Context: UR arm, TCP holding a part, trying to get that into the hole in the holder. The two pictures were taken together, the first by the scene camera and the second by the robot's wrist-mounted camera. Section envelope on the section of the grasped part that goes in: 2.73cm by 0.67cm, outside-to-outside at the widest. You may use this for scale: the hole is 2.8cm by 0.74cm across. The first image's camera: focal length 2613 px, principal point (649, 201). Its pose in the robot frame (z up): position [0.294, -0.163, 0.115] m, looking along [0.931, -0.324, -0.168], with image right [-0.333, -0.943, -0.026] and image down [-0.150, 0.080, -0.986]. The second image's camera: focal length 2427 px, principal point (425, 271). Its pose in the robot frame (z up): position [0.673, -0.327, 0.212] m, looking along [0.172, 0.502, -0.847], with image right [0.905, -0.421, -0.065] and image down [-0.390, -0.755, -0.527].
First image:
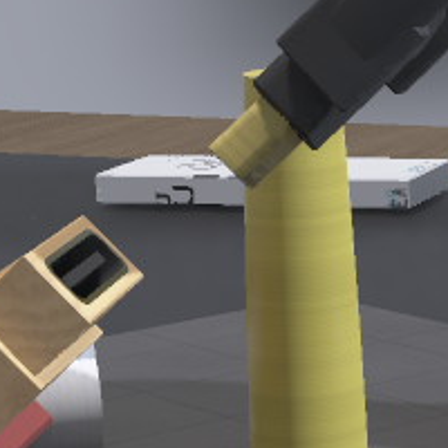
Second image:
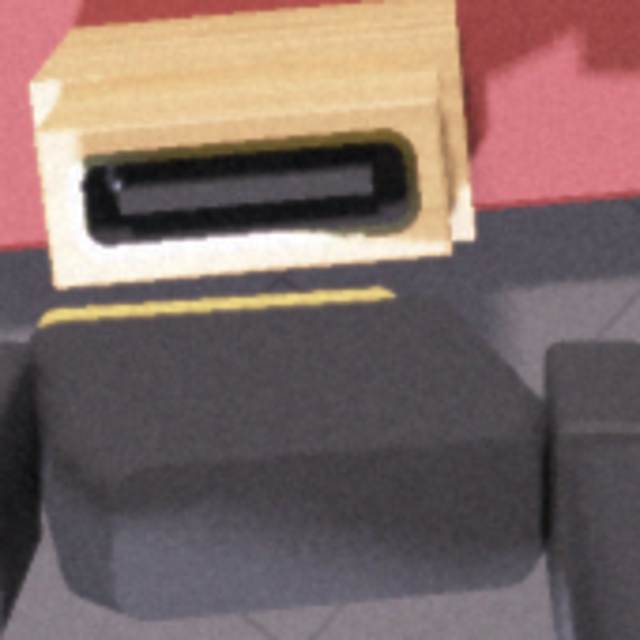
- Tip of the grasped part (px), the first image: (230, 169)
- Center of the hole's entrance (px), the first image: (87, 265)
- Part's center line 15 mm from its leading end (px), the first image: (301, 101)
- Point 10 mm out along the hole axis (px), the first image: (132, 222)
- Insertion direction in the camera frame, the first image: [-0.72, 0.67, 0.14]
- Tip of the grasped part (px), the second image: (221, 340)
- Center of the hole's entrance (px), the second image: (244, 194)
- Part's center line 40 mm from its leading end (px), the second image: (327, 522)
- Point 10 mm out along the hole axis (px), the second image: (235, 224)
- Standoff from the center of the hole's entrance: 0.0269 m
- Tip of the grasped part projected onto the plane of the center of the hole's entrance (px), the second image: (246, 246)
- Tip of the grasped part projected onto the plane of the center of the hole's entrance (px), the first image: (108, 287)
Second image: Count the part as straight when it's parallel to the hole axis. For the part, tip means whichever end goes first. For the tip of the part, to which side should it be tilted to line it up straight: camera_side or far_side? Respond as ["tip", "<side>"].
["tip", "camera_side"]
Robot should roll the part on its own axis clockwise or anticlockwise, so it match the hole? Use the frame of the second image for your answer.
anticlockwise
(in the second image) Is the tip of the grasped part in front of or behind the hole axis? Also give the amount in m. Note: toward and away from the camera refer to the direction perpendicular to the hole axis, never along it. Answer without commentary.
Behind, 0.0044 m
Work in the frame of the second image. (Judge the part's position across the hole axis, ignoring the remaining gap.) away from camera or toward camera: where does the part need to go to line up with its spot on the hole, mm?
toward camera, 4.4 mm
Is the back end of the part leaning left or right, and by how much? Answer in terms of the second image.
Right, 13°
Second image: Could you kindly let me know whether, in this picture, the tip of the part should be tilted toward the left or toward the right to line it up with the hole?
The tip should be tilted toward the right.
